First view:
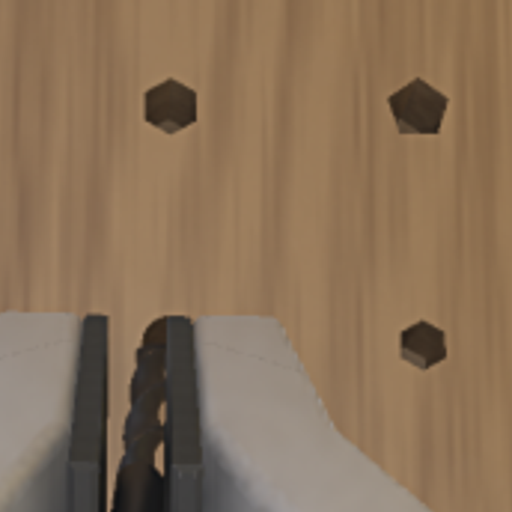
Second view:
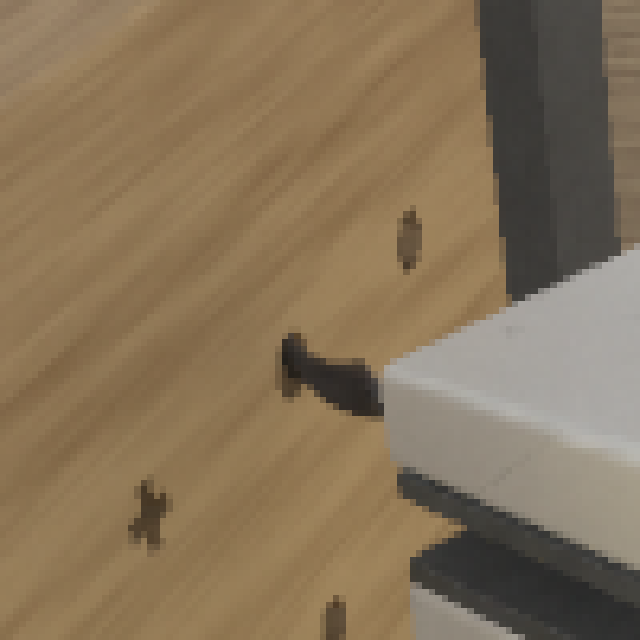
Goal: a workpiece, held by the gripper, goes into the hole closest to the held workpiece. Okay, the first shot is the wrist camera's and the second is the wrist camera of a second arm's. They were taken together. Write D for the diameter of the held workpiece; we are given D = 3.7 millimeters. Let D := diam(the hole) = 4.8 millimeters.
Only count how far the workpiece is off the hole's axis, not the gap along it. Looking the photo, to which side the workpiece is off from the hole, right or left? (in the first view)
Left
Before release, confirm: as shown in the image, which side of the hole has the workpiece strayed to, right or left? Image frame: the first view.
Left
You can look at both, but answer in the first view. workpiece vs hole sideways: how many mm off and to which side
1 mm, left
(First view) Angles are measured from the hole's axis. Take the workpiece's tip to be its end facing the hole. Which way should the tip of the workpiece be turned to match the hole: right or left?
Left
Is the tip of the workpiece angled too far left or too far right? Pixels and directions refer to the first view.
Too far right
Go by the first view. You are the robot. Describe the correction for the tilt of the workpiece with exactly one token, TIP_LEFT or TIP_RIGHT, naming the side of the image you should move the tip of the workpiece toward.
TIP_LEFT
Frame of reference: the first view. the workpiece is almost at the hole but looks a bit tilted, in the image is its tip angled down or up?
its tip is angled up.
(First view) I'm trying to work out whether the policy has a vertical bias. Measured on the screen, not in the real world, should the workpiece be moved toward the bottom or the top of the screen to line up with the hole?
Top
